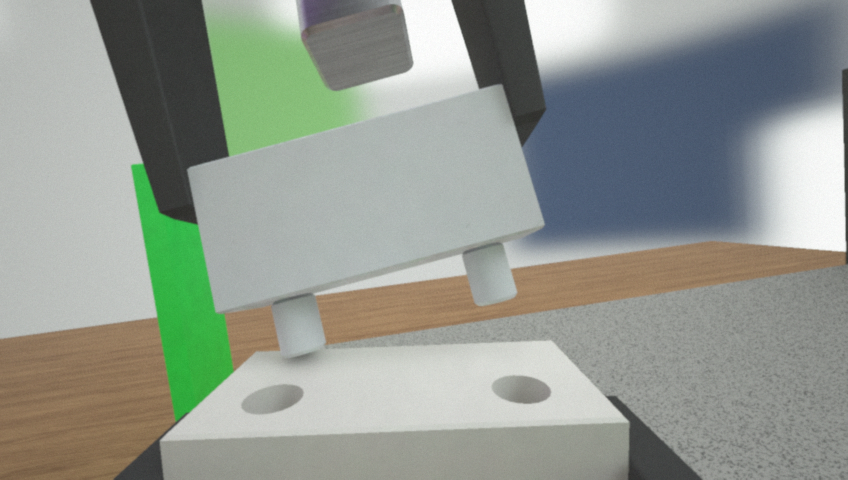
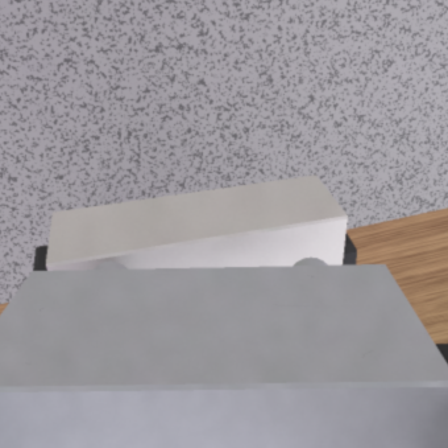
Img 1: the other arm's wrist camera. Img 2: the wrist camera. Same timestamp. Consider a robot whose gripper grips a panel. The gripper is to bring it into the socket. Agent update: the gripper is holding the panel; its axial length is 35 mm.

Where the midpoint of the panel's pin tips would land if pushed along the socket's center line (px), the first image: (401, 354)
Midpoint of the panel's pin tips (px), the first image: (400, 326)
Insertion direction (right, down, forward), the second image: [-0.21, -0.42, 0.88]

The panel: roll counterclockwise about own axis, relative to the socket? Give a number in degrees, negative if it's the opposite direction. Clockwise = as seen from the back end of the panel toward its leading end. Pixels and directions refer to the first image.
-1

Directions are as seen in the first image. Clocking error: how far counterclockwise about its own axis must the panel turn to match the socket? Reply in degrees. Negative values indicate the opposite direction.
1
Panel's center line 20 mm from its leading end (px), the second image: (206, 354)
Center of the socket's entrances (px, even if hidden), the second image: (207, 313)
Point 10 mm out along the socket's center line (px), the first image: (394, 324)

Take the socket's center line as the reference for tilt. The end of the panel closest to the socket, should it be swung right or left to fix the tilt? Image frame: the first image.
It should be swung left.
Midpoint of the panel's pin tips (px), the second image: (210, 277)
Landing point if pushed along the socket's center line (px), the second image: (205, 258)

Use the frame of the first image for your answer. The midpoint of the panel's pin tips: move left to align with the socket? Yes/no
Yes

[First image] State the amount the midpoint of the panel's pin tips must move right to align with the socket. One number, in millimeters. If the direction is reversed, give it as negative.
-0.9
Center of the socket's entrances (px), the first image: (397, 393)
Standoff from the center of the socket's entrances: 5.0 mm

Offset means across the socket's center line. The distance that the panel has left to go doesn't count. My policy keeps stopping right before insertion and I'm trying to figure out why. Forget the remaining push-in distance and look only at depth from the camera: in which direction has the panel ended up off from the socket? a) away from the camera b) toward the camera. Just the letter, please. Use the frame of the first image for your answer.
a

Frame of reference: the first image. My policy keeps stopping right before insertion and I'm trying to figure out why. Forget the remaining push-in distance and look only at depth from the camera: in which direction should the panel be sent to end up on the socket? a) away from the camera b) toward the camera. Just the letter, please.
b

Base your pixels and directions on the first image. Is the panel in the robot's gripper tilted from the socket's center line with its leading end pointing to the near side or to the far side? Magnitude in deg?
13 degrees to the near side

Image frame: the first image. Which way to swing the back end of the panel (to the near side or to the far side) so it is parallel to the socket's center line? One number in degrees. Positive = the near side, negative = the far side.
13
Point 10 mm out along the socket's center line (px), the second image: (218, 354)
